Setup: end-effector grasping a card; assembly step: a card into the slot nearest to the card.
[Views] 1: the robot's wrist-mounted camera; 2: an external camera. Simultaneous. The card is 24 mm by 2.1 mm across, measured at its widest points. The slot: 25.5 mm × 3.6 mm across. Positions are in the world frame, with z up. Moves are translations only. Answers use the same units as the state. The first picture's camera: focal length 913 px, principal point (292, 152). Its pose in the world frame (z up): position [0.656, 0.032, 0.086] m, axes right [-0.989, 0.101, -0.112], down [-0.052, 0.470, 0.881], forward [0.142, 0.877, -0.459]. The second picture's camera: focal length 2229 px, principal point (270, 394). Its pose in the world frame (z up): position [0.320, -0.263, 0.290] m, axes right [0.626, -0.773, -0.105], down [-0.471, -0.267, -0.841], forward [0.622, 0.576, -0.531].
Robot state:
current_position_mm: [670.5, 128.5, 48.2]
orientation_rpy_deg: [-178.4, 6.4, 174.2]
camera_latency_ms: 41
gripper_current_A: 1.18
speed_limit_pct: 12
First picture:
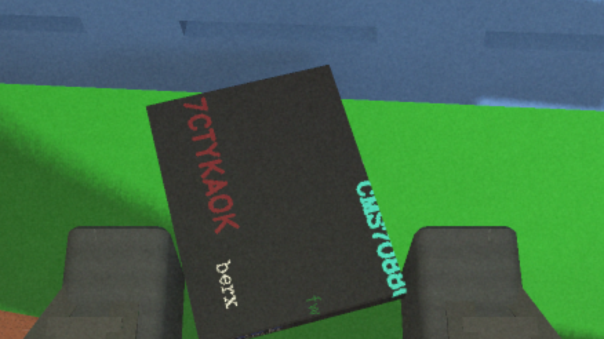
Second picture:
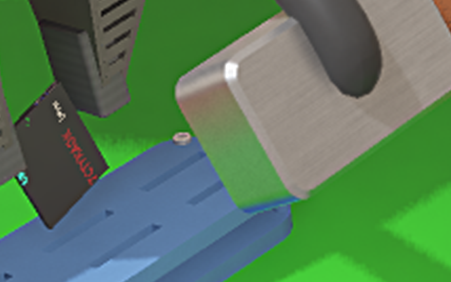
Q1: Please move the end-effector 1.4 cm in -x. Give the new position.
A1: [656.5, 128.5, 48.2]
